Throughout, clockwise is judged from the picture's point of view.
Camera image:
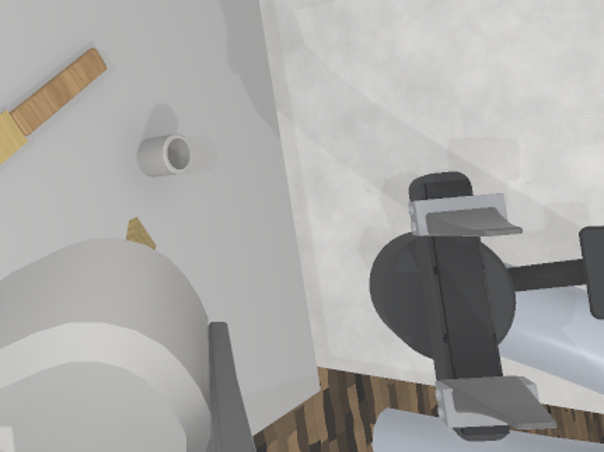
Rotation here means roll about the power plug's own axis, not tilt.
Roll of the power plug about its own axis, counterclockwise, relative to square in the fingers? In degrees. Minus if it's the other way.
31
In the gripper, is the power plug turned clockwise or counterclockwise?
Counterclockwise
